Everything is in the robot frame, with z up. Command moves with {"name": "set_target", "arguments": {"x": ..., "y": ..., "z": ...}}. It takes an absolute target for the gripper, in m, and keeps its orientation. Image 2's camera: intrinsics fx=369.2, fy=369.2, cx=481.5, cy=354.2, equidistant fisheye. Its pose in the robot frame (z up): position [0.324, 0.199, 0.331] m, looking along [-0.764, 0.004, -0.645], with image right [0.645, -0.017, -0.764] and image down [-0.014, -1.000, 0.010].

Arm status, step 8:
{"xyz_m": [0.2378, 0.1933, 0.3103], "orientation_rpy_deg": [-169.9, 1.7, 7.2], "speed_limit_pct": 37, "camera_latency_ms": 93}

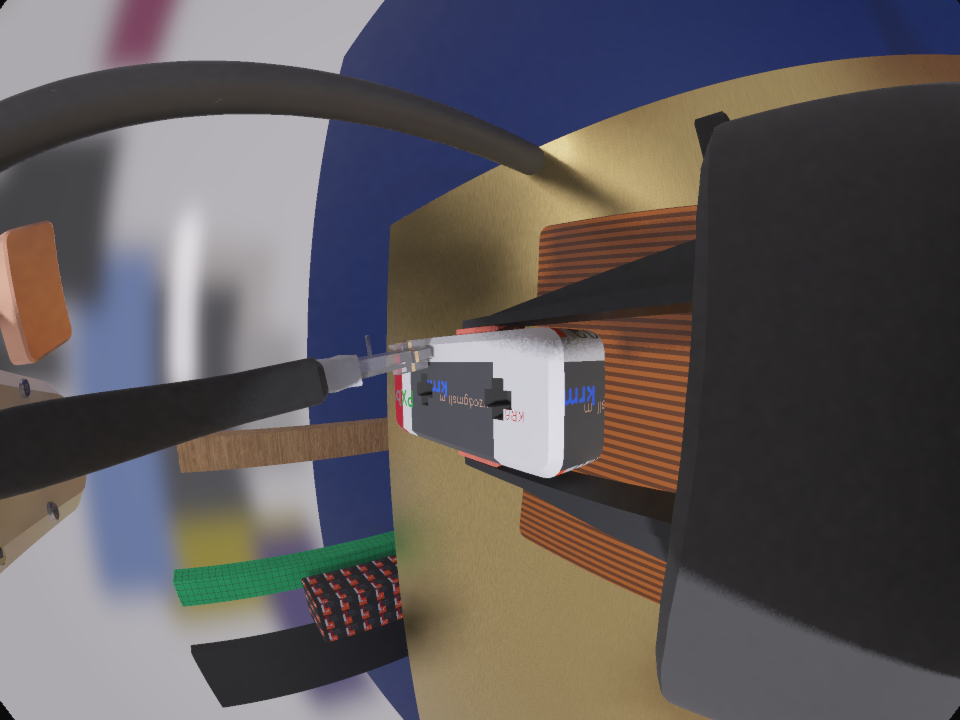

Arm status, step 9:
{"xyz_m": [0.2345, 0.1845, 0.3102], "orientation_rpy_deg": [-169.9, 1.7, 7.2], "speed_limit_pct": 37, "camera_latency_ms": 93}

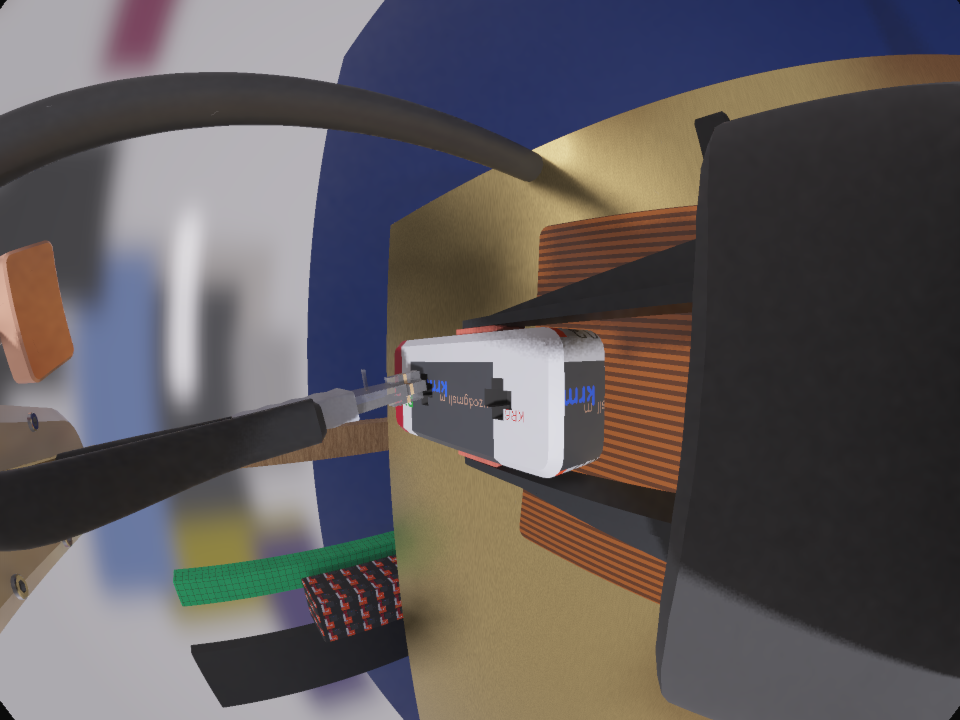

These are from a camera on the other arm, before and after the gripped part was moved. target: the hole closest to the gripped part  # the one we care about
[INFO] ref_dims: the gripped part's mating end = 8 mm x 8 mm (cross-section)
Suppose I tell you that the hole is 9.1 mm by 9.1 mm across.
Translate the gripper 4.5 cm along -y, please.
{"name": "set_target", "arguments": {"x": 0.2345, "y": 0.1395, "z": 0.3102}}
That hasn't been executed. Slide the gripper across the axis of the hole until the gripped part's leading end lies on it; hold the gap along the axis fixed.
{"name": "set_target", "arguments": {"x": 0.2347, "y": 0.1828, "z": 0.3102}}
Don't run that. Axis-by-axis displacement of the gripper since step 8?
[-0.0033, -0.0088, -0.0001]
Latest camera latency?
93 ms
